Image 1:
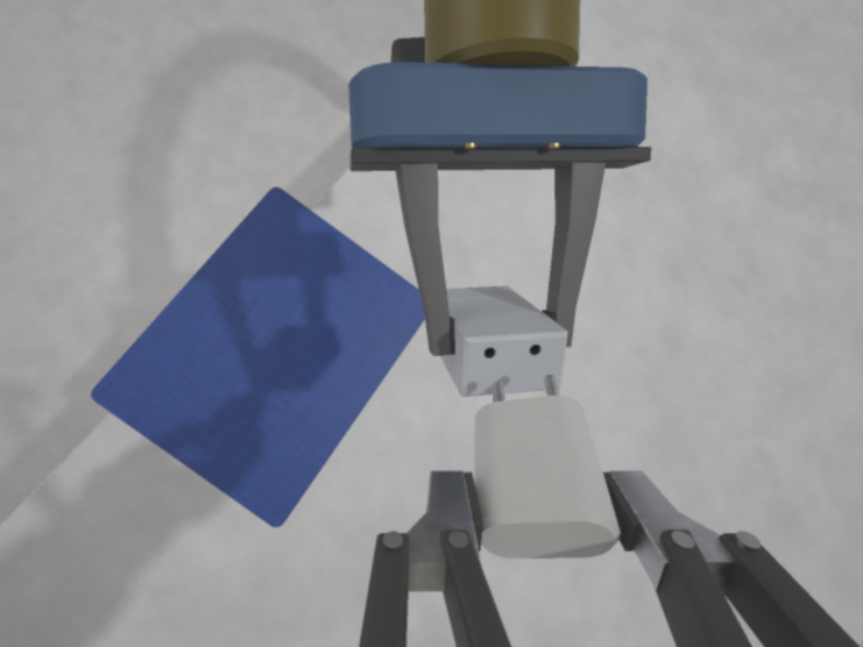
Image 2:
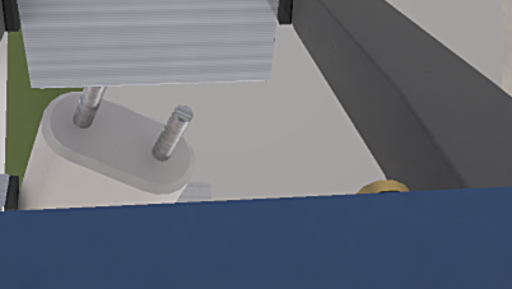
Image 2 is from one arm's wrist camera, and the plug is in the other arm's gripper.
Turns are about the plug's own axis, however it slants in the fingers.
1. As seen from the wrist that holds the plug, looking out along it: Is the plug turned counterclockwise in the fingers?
yes
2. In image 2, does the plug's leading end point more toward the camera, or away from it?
toward
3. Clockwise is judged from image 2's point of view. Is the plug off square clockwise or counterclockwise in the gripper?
clockwise
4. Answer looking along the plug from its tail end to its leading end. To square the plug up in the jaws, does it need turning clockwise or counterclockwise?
clockwise
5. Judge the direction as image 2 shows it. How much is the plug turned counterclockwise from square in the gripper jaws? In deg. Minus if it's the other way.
-17
